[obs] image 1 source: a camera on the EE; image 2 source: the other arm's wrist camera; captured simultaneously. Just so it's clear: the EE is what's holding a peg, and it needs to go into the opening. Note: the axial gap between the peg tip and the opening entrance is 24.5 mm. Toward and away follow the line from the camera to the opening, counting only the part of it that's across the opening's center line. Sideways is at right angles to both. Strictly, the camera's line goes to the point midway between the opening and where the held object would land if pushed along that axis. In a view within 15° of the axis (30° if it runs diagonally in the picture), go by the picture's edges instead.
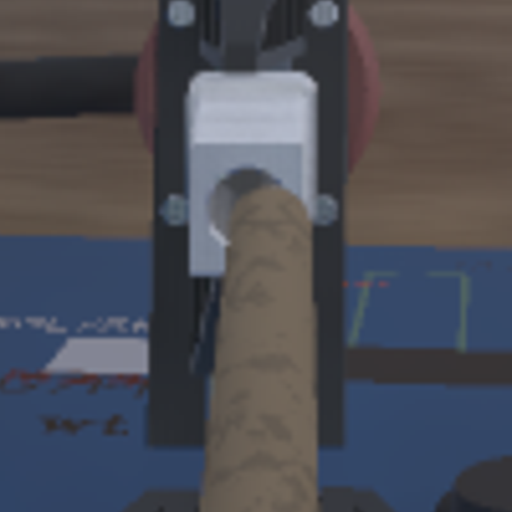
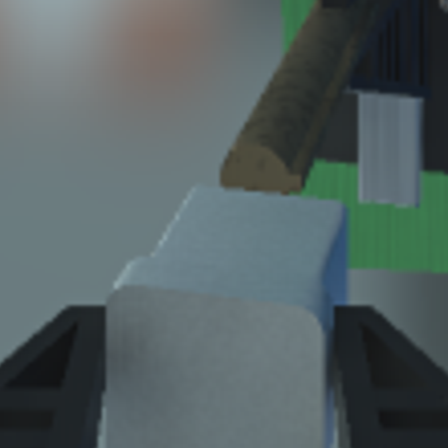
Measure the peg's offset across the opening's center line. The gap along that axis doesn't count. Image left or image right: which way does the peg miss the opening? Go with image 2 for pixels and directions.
Image left
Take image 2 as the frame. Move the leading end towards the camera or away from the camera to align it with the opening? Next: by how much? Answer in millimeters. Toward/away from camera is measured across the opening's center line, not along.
5.8 mm towards
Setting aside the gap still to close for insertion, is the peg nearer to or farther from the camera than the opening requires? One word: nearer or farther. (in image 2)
farther
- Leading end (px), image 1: [270, 227]
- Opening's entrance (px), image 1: [246, 209]
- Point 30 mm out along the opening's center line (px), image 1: [238, 315]
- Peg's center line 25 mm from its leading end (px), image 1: [266, 329]
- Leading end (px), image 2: [254, 180]
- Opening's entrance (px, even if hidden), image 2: [269, 258]
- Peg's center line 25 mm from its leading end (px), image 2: [293, 104]
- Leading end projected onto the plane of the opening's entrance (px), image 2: [204, 279]
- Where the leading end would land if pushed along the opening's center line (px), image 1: [272, 151]
